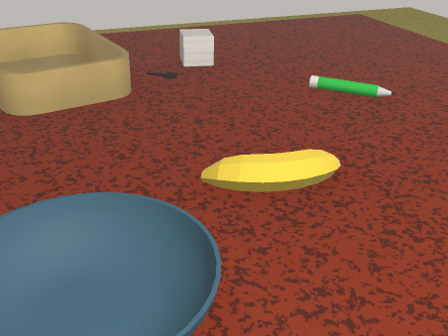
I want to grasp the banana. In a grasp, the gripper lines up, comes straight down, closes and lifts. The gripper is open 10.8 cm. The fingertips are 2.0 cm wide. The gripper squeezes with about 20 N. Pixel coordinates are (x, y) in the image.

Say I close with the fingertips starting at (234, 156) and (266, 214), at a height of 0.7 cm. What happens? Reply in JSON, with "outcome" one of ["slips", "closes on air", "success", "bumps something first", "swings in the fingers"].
{"outcome": "success"}
